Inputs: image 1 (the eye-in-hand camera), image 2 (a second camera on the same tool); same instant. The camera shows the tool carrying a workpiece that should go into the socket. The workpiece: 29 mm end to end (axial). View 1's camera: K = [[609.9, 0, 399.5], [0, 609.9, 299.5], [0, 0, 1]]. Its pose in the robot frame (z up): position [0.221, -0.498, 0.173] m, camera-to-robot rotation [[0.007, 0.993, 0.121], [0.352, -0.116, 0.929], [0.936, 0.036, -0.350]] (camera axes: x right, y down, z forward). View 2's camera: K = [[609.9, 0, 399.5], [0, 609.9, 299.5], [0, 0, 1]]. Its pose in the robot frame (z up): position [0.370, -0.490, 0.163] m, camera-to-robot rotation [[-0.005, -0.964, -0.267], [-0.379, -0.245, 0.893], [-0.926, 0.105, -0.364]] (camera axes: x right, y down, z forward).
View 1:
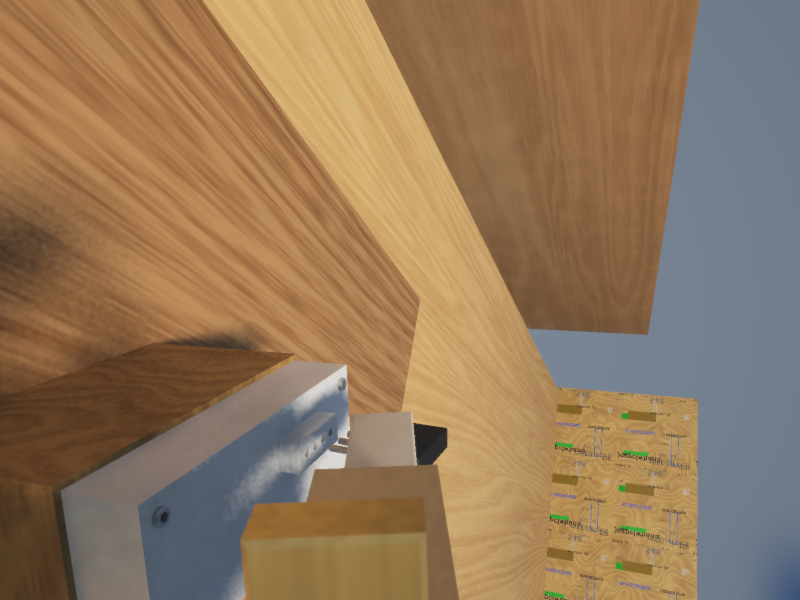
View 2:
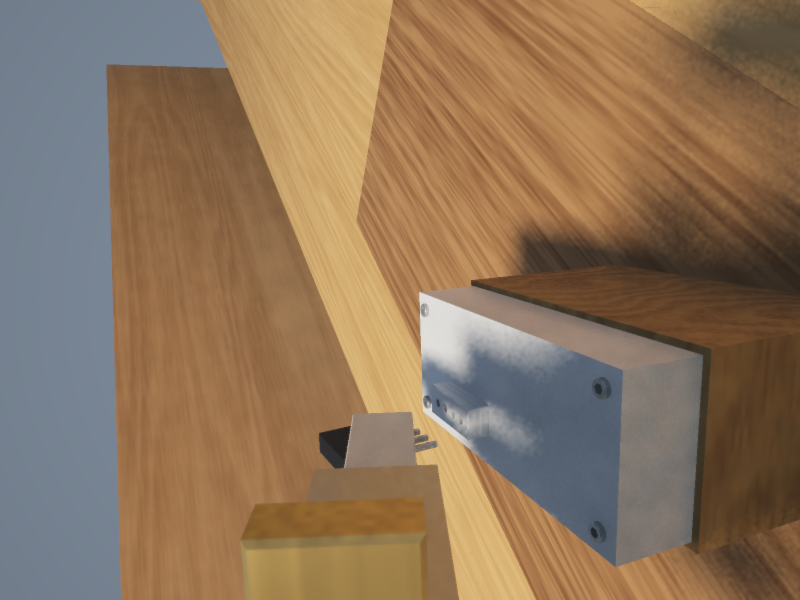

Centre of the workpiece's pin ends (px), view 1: (344, 437)
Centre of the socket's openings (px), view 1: (319, 442)
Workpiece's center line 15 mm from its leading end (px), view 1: (389, 445)
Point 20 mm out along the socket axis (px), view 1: (379, 450)
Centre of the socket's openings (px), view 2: (448, 411)
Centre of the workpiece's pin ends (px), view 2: (422, 434)
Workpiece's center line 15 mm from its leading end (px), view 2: (377, 445)
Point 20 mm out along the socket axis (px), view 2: (387, 422)
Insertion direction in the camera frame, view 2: [0.93, -0.11, 0.36]
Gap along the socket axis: 10.2 mm
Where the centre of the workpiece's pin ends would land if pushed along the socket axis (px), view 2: (453, 428)
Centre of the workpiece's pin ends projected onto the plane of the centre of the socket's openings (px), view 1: (313, 433)
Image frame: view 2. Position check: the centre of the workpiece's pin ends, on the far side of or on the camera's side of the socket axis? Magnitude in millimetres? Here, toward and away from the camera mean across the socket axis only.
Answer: 1.2 mm to the camera's side
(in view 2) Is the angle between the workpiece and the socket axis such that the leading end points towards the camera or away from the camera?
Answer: Away
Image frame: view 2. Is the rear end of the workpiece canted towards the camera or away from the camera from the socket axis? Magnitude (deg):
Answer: 4.2° towards
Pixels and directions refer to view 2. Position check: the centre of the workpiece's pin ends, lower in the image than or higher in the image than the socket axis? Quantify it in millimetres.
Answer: 5.3 mm lower
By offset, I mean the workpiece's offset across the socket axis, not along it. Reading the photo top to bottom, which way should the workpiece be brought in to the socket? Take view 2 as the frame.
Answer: Toward the top
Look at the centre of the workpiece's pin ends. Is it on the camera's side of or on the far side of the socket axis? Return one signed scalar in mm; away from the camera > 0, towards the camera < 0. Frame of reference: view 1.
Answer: -4.9
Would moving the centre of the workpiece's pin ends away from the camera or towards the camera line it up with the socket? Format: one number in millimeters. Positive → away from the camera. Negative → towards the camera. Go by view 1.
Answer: +4.9
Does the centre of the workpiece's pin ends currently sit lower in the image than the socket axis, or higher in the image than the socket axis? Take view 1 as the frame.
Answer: Higher
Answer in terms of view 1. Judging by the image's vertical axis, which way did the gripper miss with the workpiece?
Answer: Up
